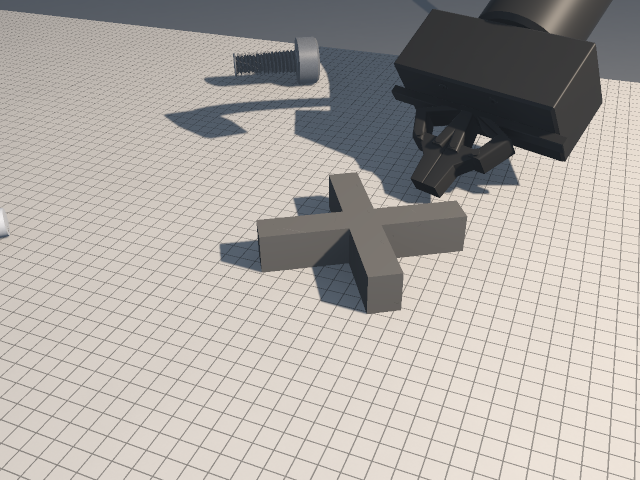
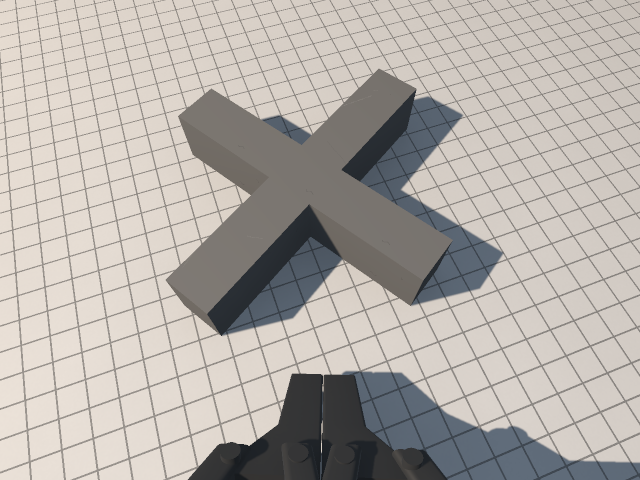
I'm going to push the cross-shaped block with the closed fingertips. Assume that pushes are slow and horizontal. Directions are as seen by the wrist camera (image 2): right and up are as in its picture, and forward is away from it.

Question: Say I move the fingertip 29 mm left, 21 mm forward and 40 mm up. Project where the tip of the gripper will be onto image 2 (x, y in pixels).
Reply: [233, 246]

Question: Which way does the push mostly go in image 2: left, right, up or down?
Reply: up

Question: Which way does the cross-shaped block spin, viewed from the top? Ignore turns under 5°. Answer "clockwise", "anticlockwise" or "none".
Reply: clockwise
